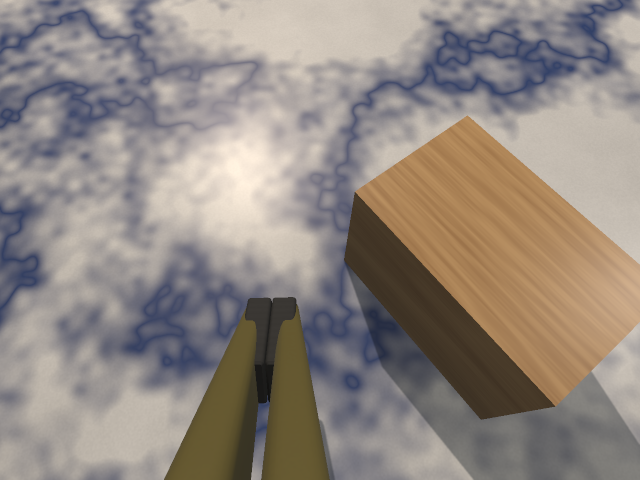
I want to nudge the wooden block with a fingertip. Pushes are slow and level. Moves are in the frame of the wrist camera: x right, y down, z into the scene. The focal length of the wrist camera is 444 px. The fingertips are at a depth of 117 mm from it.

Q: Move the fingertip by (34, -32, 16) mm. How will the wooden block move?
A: It slides, and turns clockwise by about 25° (seen from above).
